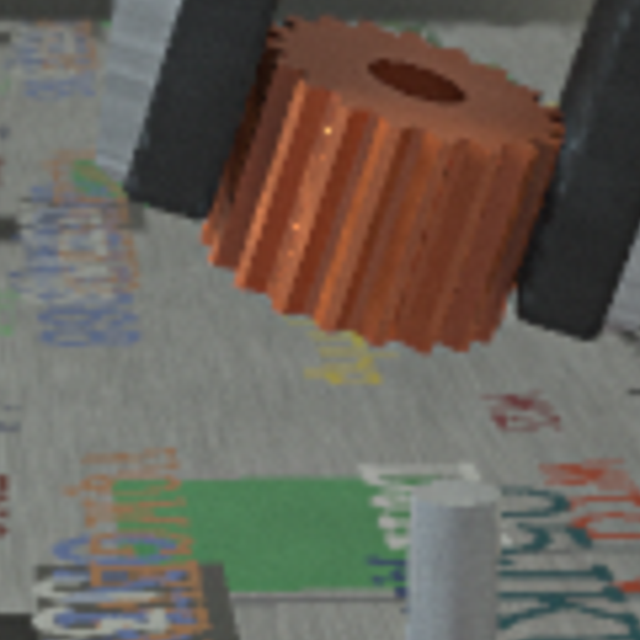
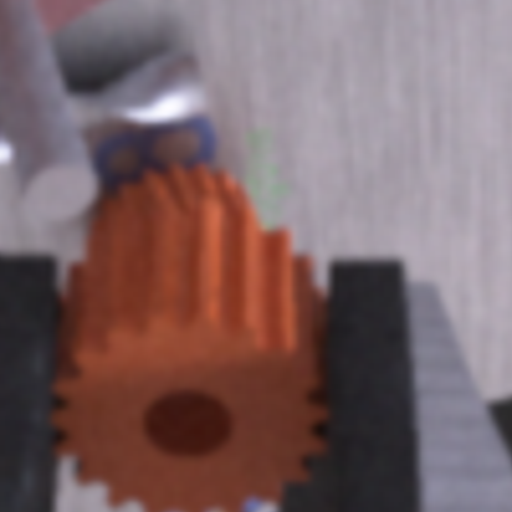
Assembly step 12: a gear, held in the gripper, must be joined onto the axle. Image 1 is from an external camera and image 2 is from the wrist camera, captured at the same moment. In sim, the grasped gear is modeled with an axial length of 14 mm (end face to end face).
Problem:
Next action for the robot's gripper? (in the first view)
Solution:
Tilt the gear's rear end 16.5 deg to the left and 8.7 deg away from the viewer, pivoting on its leading end. Move the gear 7 mm to the right. Then push it straight on.
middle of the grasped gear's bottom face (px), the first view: (350, 278)
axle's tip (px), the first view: (455, 492)
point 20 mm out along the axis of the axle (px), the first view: (464, 188)
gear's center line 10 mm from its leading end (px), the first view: (398, 137)
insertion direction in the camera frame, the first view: [-0.02, 0.98, 0.22]
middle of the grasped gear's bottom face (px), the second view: (192, 303)
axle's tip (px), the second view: (60, 193)
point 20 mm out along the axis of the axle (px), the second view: (121, 377)
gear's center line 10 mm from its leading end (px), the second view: (189, 389)
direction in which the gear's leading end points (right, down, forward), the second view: [0.05, -0.64, 0.76]
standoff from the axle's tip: 14 mm
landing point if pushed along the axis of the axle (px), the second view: (147, 179)
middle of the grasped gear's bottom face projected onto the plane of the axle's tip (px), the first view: (345, 489)
